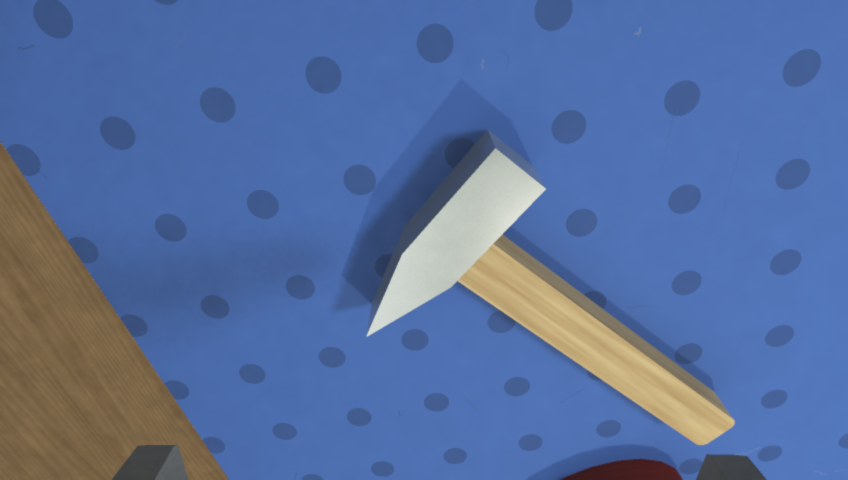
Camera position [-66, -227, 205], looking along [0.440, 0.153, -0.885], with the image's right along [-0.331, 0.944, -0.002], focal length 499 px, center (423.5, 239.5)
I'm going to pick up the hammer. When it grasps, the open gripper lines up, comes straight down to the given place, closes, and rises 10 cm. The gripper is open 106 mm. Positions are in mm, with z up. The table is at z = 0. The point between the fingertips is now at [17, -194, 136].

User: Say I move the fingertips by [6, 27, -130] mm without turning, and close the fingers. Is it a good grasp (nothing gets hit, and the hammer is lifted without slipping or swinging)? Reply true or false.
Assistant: true

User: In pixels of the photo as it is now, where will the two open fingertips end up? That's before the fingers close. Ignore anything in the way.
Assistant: [368, 235] and [603, 240]

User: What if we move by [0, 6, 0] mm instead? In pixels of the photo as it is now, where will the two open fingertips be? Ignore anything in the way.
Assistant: [213, 469] and [723, 478]

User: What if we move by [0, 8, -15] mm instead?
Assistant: [245, 414] and [695, 422]

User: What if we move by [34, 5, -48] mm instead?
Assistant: [251, 404] and [579, 410]
